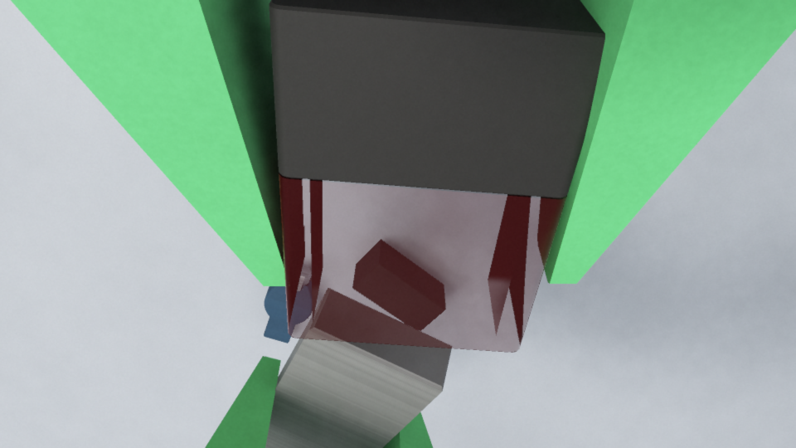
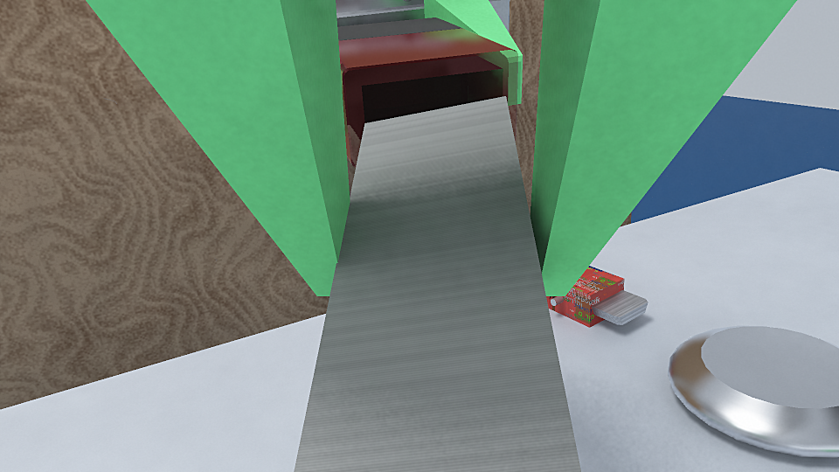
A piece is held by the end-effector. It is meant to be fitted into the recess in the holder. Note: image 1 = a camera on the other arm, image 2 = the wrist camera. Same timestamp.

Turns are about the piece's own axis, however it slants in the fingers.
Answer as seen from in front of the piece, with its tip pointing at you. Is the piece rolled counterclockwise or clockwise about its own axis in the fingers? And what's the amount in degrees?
clockwise, 11°
